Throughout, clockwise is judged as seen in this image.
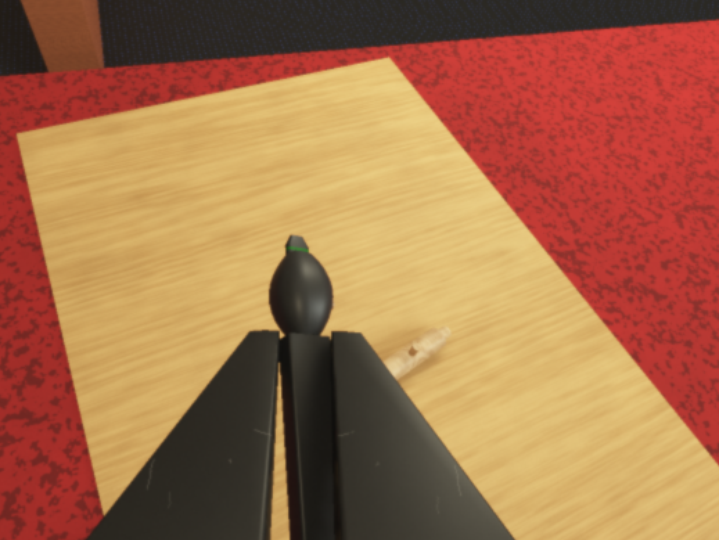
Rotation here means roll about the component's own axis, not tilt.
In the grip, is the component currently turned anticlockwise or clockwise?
clockwise
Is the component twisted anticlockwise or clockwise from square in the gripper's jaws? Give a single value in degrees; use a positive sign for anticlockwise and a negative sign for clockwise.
-28
